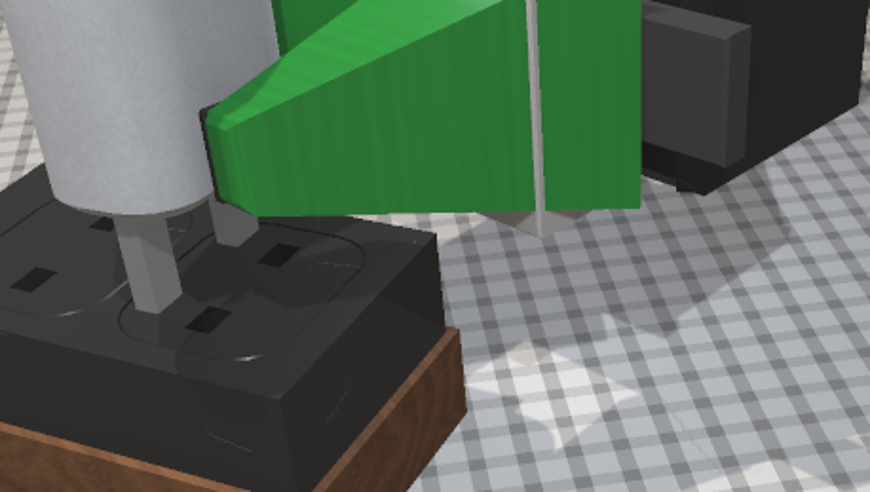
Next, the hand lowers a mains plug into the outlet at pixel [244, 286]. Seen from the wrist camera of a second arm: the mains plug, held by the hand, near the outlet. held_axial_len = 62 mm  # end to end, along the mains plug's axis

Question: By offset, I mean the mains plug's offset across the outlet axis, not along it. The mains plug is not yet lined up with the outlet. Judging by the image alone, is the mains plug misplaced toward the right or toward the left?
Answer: Toward the left
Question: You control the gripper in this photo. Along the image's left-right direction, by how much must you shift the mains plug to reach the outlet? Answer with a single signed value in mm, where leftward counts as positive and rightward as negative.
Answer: -6.4 mm
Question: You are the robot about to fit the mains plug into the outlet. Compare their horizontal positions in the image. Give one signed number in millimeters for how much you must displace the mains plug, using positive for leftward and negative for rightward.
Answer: -6.4 mm
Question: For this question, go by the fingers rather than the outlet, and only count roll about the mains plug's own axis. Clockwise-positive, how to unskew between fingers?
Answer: +20°
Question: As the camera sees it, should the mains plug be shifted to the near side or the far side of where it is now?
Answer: the far side
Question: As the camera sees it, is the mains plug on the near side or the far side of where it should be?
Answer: the near side
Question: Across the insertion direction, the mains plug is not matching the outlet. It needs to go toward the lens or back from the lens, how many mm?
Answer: Back from the lens, 14.7 mm.
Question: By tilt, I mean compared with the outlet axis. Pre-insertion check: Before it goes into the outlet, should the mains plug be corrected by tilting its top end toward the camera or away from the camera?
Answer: Its top end should be tilted 2° toward the camera.
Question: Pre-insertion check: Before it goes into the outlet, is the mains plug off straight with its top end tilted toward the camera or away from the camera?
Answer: Its top end is tilted 2° away from the camera.
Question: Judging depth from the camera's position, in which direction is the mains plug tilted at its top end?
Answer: Away from the camera's position
